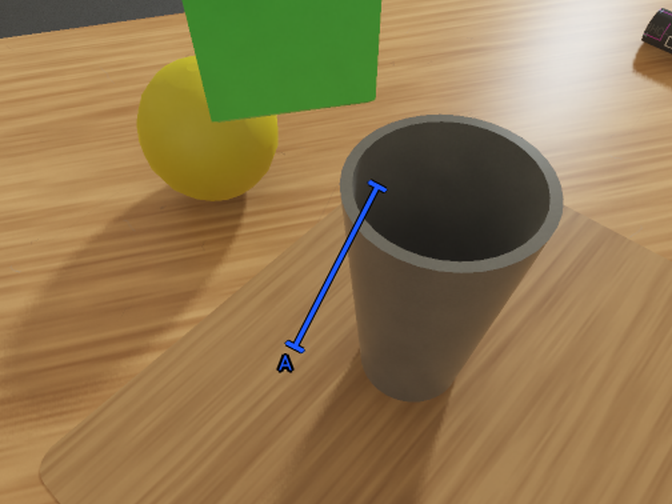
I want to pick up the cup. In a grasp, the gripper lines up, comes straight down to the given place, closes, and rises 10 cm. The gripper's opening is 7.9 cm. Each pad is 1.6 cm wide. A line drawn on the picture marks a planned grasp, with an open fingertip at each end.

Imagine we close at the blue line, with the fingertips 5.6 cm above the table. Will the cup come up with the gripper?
No
